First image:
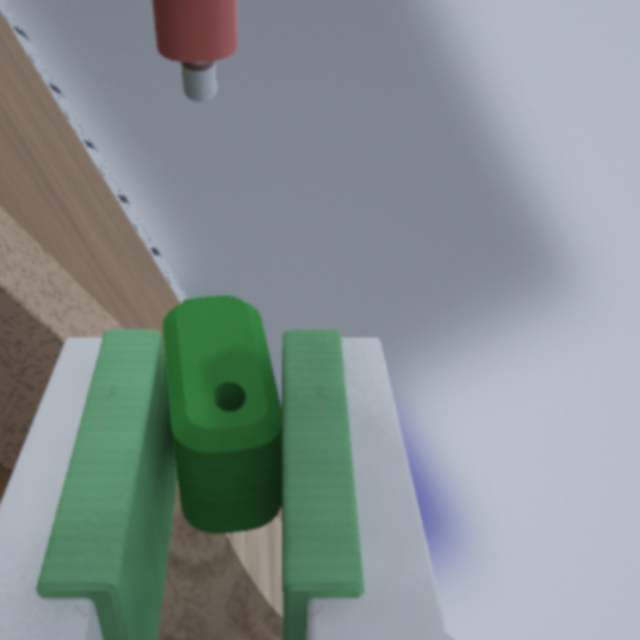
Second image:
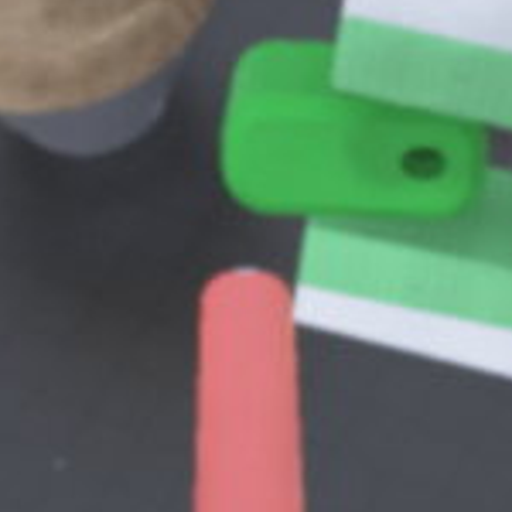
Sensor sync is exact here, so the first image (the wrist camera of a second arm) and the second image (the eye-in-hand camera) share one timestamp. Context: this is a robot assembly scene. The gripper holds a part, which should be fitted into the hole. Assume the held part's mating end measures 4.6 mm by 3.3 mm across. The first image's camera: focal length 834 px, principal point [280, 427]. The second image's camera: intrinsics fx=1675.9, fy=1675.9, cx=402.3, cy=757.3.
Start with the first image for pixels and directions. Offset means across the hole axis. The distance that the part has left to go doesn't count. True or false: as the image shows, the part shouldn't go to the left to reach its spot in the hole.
True
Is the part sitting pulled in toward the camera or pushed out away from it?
Pushed out away from the camera, 16 mm.
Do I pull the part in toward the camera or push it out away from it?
Pull it in toward the camera, 16 mm.
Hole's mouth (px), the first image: [229, 396]
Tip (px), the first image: [199, 90]
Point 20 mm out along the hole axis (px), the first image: [222, 240]
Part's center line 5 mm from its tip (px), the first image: [196, 40]
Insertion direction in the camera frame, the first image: [-0.01, 0.70, 0.72]
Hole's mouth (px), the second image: [423, 163]
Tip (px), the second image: [247, 286]
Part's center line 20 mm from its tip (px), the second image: [248, 406]
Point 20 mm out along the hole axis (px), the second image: [424, 253]
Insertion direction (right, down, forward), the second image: [0.00, -0.68, 0.74]
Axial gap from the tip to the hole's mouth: 27 mm
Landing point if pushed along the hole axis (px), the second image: [267, 159]
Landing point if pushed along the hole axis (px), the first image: [213, 309]
